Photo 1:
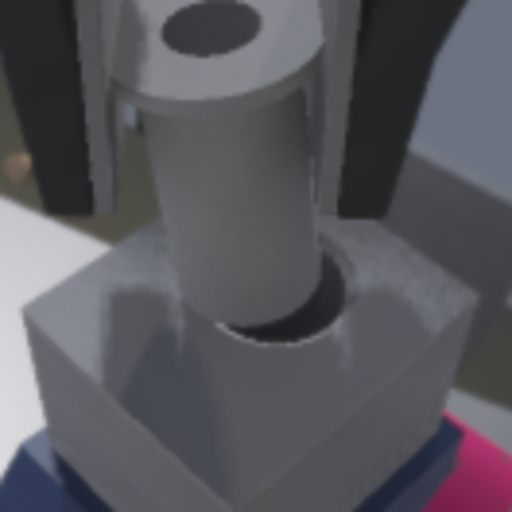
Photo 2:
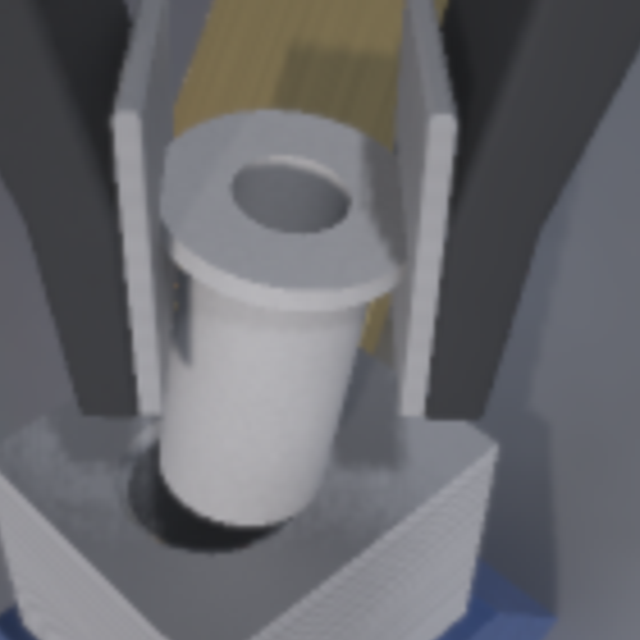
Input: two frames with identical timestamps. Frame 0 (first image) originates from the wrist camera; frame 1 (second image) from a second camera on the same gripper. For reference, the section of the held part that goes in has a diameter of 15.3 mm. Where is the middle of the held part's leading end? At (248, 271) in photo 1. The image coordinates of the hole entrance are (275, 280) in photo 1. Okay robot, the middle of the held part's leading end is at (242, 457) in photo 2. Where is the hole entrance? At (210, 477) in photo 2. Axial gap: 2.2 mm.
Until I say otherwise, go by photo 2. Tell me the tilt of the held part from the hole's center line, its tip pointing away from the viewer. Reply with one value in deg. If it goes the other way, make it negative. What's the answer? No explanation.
3.3

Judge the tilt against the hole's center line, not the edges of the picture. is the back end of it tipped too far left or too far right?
right
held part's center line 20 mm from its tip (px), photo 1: (227, 128)
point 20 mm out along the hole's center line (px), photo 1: (285, 147)
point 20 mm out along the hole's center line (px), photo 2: (202, 319)
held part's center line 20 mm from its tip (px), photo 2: (270, 304)
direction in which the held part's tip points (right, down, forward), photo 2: [-0.14, 0.72, 0.68]
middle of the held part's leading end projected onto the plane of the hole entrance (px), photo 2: (242, 473)
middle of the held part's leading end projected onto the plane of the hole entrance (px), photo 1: (248, 284)
